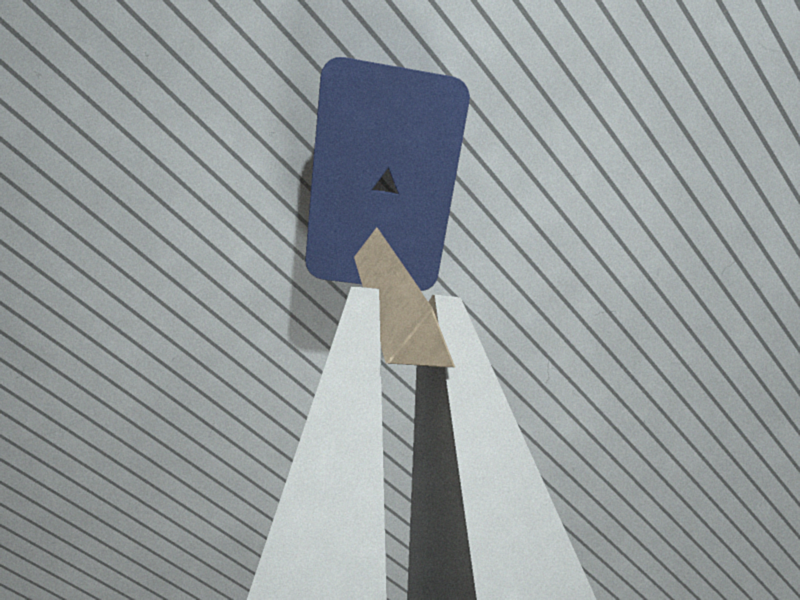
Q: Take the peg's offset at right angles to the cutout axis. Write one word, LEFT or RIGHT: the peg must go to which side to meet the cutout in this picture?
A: RIGHT

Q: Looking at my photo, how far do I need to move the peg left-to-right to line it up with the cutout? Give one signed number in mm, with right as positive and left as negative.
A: +6.0 mm

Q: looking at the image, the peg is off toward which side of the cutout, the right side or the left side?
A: the left side

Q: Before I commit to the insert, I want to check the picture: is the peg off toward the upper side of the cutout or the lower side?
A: It's off toward the lower side in the picture.

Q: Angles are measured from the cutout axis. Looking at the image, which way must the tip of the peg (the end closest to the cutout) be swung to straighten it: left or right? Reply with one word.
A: right

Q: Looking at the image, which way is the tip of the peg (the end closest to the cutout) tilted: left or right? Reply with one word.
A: left
